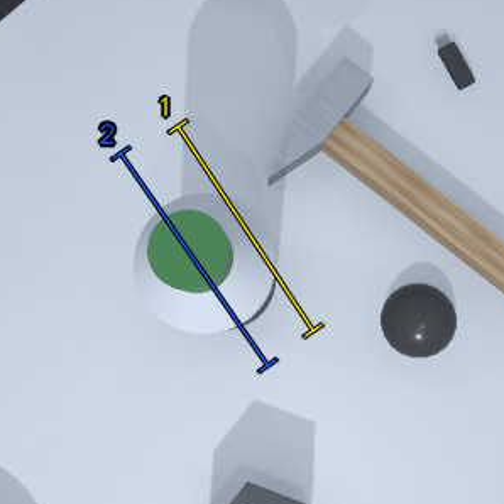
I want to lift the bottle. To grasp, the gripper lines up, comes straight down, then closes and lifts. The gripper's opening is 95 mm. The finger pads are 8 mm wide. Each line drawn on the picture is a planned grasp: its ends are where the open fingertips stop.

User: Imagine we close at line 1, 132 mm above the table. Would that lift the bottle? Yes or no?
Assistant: No
